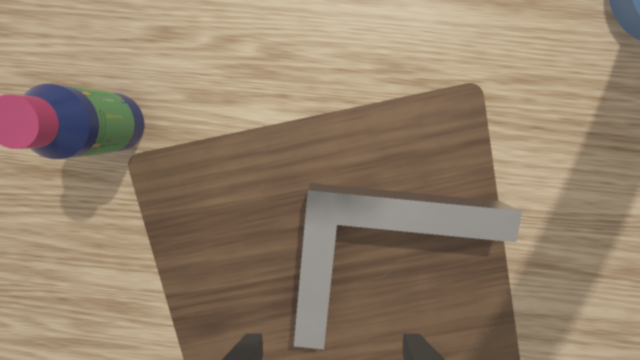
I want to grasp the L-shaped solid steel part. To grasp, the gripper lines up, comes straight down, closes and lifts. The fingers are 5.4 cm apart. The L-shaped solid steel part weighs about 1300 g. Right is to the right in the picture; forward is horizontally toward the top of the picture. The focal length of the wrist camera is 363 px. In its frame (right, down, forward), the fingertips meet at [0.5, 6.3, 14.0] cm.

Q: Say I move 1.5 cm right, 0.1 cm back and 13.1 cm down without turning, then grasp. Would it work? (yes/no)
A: no
